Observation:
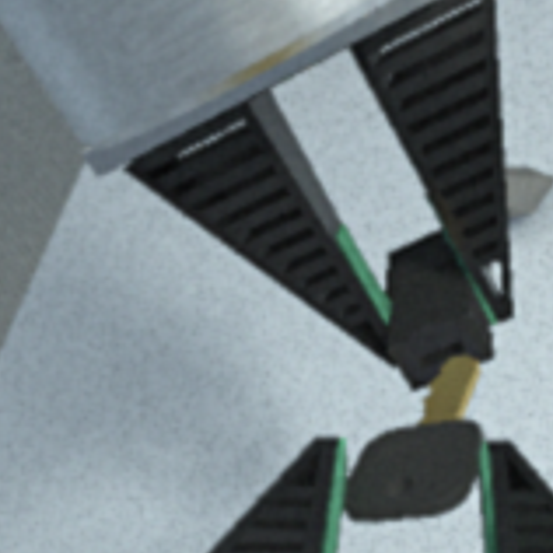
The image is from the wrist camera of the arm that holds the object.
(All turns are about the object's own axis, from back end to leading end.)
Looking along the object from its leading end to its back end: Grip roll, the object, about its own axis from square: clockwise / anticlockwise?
Clockwise

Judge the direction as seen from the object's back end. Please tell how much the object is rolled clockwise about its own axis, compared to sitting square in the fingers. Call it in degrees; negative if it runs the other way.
-21

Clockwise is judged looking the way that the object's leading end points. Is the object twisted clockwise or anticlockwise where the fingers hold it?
Anticlockwise

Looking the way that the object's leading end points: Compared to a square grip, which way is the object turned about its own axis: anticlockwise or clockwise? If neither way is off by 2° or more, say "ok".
Anticlockwise
